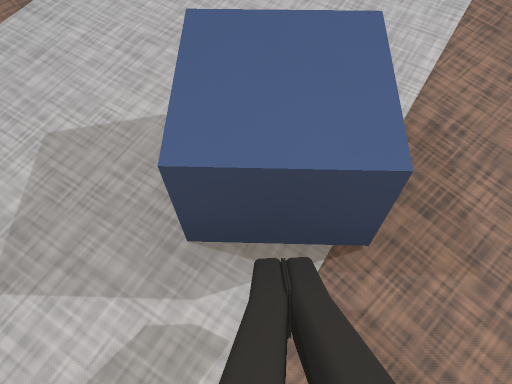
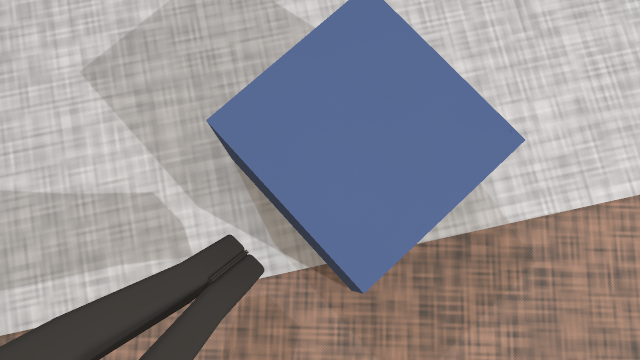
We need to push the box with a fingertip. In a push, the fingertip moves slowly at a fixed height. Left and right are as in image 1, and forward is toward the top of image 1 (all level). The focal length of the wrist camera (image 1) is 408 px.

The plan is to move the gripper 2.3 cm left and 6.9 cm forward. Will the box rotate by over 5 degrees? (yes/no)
yes

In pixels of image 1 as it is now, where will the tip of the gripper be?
(226, 131)

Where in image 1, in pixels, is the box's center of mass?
(280, 131)
